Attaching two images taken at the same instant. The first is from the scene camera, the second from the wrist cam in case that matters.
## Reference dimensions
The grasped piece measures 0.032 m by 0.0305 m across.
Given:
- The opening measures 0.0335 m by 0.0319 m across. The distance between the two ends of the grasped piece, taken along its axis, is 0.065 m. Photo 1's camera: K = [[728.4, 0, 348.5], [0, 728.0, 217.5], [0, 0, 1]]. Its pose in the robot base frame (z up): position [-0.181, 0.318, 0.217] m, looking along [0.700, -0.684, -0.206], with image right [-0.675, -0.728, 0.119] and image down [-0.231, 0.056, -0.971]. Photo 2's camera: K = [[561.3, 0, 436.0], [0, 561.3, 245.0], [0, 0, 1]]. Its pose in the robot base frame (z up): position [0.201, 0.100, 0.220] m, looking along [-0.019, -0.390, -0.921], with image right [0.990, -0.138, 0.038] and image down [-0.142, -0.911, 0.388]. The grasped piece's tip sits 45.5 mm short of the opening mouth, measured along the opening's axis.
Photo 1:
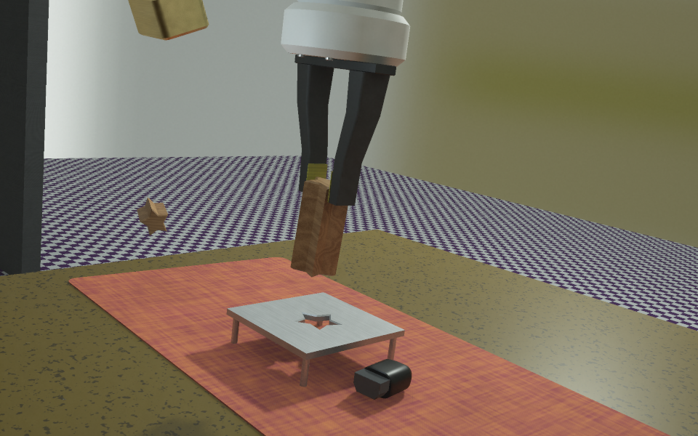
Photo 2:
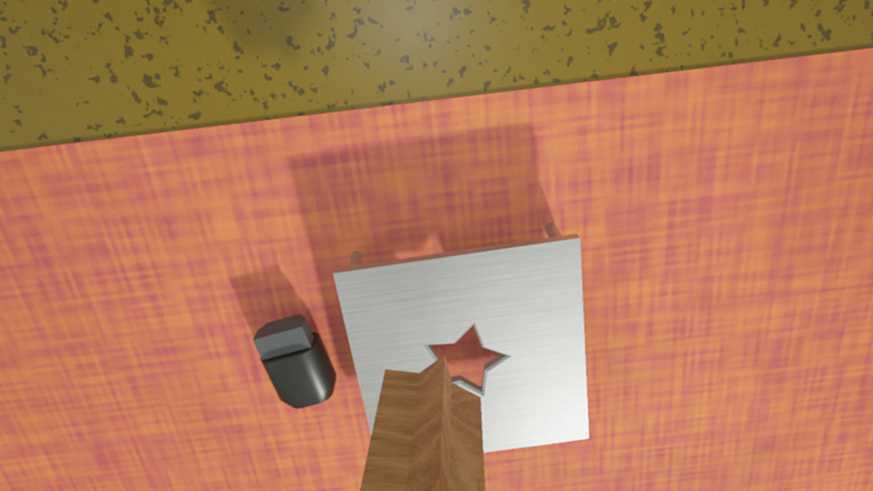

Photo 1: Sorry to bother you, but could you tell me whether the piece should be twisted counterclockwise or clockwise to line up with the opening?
Counterclockwise

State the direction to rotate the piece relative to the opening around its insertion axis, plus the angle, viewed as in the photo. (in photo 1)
counterclockwise, 8°

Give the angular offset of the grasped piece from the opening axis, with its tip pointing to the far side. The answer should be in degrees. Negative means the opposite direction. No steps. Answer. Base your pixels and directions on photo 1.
3

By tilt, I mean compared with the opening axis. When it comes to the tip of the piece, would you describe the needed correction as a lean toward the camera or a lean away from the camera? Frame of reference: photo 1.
Toward

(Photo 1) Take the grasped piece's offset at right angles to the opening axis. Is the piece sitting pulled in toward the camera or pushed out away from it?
Pulled in toward the camera, 24.5 mm.

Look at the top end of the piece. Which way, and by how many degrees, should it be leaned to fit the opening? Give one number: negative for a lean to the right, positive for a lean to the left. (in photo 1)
+3°

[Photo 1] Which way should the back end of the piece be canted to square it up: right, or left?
It should be canted left.

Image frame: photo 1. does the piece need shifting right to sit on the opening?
yes

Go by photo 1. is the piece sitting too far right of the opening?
no
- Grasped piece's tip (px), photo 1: (313, 270)
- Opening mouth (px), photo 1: (317, 320)
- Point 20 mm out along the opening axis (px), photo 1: (320, 295)
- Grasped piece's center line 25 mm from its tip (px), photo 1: (319, 237)
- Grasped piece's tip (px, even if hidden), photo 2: (428, 393)
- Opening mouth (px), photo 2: (464, 362)
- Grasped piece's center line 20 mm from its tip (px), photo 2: (424, 437)
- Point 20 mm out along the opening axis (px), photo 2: (469, 393)
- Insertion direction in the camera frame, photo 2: [-0.04, -0.39, 0.92]
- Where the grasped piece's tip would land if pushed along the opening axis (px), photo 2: (425, 321)
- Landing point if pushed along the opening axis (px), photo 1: (306, 330)
